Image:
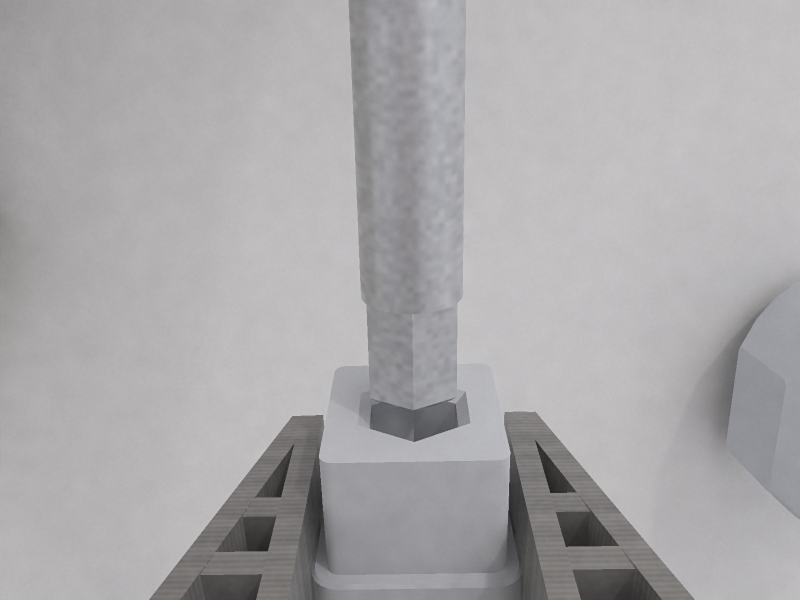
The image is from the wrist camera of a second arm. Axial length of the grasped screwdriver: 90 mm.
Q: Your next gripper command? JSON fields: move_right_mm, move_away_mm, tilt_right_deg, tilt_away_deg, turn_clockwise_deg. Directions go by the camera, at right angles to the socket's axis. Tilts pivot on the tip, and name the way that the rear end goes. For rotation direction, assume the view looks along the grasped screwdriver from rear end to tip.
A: {"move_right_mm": 0.0, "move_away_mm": 0.0, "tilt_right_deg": 0, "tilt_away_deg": 0, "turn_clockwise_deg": 0}
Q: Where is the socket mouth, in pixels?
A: (413, 407)
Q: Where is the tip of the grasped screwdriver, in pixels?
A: (413, 390)
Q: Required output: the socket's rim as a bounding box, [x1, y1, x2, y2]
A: [369, 384, 458, 433]
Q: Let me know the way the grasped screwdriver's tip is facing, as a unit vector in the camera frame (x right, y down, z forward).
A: [0.02, 0.93, 0.37]
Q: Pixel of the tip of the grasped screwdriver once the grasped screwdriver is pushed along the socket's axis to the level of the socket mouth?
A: (413, 407)
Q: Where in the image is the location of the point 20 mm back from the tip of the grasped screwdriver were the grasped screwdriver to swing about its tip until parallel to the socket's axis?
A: (409, 186)
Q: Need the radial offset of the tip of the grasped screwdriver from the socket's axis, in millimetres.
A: 0.0
